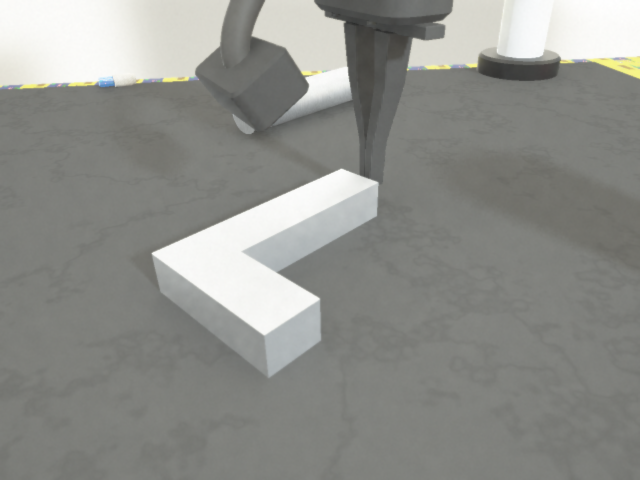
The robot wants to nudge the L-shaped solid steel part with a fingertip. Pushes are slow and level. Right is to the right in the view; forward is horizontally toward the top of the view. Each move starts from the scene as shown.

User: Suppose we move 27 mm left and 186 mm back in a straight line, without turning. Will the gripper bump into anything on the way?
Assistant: Yes

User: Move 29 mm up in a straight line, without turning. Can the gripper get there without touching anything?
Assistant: Yes.

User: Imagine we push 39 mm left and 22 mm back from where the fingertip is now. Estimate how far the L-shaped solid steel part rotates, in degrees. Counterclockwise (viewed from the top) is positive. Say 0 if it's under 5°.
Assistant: 10

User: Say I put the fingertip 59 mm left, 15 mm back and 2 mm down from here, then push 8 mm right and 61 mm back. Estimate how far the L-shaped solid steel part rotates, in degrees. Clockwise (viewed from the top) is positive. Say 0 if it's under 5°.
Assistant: 17

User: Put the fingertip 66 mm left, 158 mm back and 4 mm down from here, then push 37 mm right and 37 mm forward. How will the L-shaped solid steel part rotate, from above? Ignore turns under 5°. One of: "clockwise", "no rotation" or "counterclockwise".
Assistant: counterclockwise

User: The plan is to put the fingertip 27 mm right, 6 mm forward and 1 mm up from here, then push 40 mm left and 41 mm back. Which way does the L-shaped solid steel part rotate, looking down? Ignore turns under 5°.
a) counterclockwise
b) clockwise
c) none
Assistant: c

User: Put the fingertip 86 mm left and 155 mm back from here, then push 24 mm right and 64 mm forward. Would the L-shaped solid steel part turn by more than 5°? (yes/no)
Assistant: no

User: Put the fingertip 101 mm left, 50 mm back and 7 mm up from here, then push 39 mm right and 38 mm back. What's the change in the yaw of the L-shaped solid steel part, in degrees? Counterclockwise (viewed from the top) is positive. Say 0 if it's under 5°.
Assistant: 23

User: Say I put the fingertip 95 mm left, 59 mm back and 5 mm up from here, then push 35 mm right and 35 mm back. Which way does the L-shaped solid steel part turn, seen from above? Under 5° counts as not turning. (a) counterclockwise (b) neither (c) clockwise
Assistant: a

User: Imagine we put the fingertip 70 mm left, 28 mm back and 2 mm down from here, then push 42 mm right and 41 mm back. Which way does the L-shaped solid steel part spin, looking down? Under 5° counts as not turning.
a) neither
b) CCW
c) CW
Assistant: c
